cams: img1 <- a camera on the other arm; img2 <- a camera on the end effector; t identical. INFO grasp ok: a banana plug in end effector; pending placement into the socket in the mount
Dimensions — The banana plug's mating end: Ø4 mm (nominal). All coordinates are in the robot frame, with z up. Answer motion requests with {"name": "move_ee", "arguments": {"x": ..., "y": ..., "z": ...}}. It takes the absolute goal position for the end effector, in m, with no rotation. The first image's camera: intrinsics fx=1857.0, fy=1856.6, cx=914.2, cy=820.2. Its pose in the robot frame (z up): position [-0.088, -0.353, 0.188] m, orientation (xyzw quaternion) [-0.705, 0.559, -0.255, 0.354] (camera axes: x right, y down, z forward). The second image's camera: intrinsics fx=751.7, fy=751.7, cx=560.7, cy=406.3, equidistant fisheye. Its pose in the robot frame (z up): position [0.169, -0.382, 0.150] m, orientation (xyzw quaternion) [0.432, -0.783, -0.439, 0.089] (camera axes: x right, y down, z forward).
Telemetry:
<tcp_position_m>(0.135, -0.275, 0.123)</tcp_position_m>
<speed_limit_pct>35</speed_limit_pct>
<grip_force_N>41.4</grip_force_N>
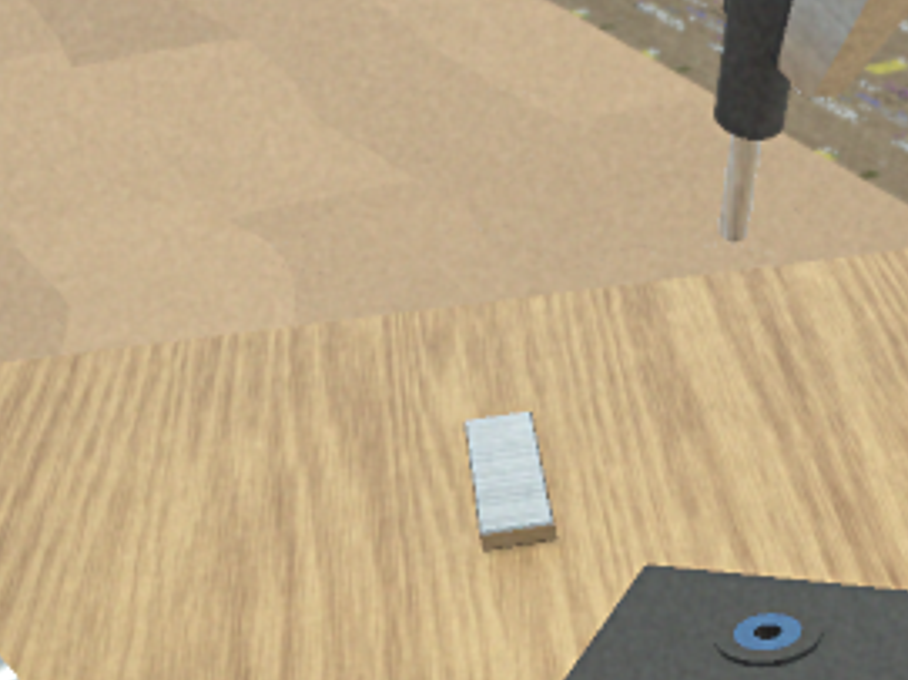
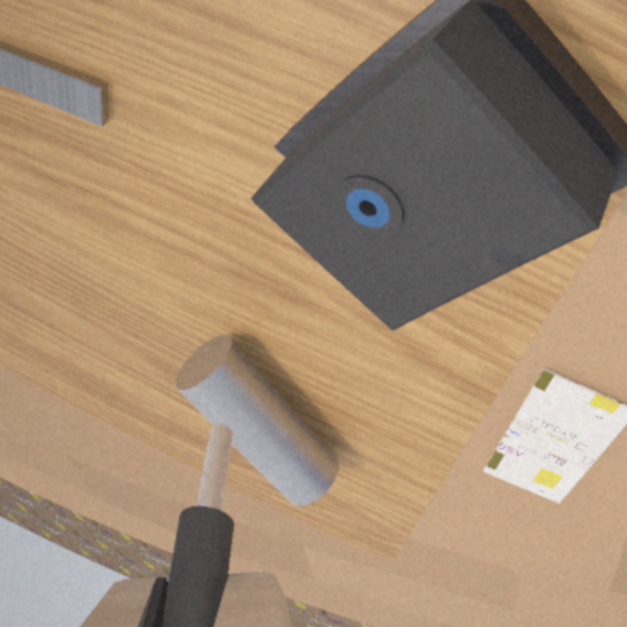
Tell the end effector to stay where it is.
{"name": "move_ee", "arguments": {"x": 0.135, "y": -0.275, "z": 0.123}}
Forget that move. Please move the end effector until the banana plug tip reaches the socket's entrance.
{"name": "move_ee", "arguments": {"x": 0.134, "y": -0.275, "z": 0.061}}
